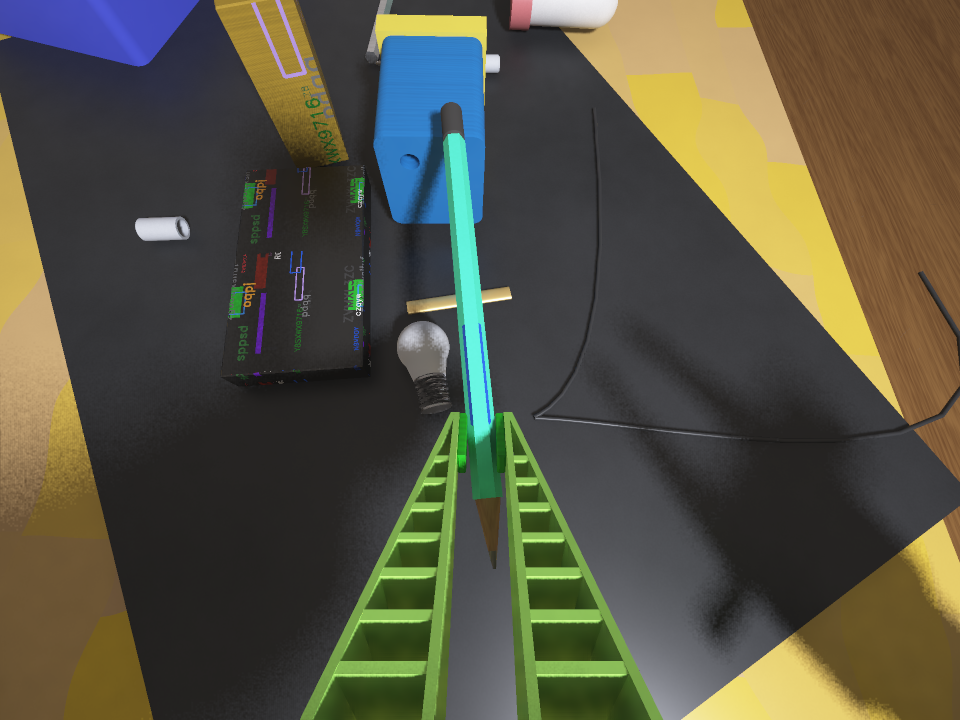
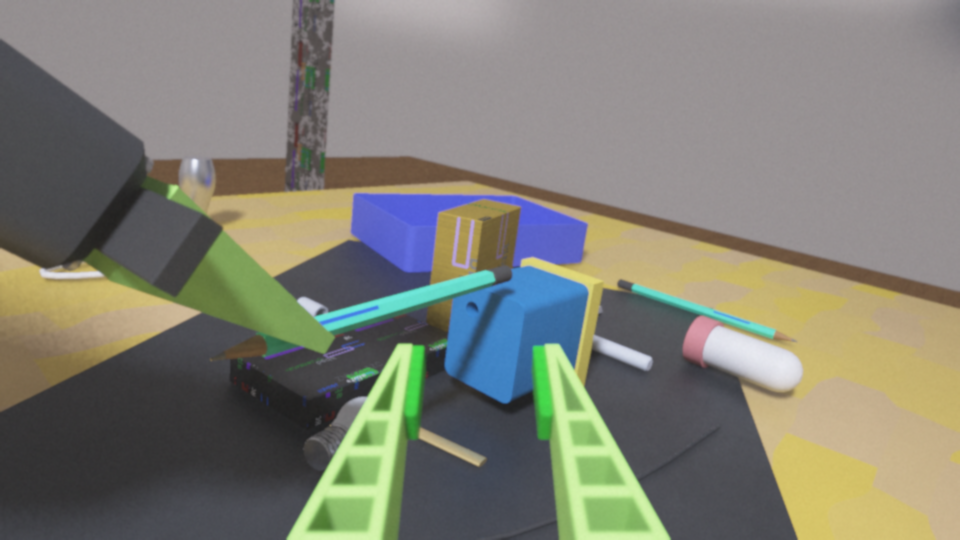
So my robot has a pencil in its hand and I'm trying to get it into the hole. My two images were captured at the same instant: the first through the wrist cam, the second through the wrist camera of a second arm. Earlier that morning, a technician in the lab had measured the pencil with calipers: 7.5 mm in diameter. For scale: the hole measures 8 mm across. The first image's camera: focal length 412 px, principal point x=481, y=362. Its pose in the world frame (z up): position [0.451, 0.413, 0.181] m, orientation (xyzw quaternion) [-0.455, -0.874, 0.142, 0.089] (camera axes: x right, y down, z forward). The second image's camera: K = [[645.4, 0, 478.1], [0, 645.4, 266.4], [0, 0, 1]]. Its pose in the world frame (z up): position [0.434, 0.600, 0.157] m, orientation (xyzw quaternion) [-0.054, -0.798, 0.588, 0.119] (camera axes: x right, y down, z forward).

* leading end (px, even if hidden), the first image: x=450, y=109
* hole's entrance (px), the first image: x=409, y=161
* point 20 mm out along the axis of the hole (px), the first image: x=407, y=202
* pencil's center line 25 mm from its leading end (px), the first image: x=456, y=165
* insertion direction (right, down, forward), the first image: [-0.02, -0.94, 0.33]
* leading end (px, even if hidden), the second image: x=506, y=273
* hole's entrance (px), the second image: x=472, y=309
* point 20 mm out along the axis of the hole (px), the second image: x=443, y=317
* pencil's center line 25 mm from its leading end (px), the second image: x=474, y=282
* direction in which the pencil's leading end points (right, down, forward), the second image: [0.59, -0.15, 0.79]
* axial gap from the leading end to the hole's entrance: 0 mm
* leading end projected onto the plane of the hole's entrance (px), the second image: x=507, y=273
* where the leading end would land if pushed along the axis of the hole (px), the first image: x=450, y=109

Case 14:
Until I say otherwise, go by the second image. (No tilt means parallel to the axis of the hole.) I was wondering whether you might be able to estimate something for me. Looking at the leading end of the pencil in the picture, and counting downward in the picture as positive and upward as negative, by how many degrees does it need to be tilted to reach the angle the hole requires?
+2°

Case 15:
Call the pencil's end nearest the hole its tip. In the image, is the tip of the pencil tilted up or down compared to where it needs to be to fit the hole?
up

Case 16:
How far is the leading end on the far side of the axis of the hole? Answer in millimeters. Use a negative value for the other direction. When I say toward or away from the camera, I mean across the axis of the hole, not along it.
-27

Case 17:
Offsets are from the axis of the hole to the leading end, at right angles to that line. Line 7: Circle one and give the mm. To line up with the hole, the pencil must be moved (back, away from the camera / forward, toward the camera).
Back, away from the camera, 27 mm

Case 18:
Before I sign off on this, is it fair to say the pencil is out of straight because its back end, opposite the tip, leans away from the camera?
No

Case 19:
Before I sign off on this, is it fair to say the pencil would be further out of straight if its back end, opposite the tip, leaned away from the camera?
No

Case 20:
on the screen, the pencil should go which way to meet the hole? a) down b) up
a
